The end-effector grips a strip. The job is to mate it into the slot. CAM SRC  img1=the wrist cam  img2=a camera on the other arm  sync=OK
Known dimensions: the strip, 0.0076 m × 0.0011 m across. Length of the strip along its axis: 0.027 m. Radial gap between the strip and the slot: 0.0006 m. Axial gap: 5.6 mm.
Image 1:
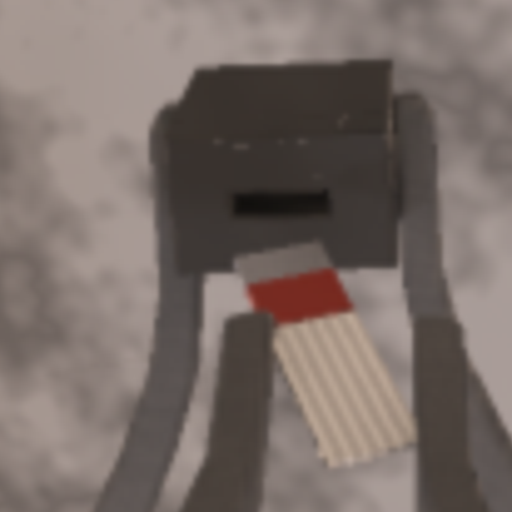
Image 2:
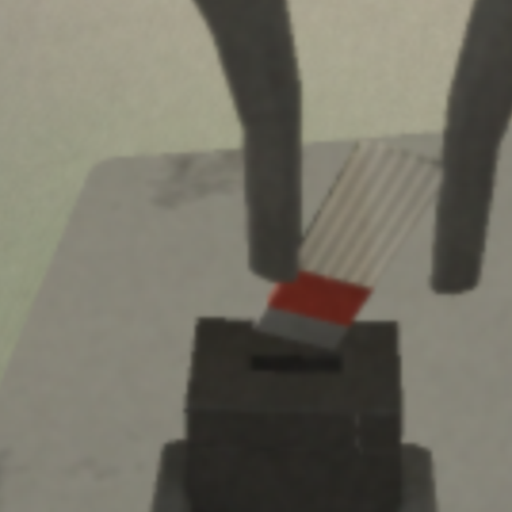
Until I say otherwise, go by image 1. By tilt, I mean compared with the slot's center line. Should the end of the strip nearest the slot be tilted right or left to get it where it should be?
right
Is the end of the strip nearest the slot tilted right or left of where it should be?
left
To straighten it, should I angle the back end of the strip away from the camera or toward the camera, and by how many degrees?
Toward the camera, 10.3 degrees
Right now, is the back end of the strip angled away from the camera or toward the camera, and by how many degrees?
Away from the camera, 10.3 degrees
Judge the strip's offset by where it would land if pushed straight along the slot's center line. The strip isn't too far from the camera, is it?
Yes, it is.
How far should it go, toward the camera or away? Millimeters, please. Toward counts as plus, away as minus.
+2.5 mm
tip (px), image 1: [276, 254]
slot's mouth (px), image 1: [279, 205]
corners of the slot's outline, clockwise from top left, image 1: [229, 194], [328, 191], [330, 215], [231, 218]
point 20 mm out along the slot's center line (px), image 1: [259, 291]
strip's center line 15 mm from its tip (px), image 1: [329, 360]
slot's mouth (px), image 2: [295, 361]
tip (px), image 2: [294, 334]
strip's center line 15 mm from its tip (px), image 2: [352, 241]
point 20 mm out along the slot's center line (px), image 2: [295, 187]
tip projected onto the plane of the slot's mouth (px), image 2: [294, 380]
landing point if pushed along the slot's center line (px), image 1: [281, 231]
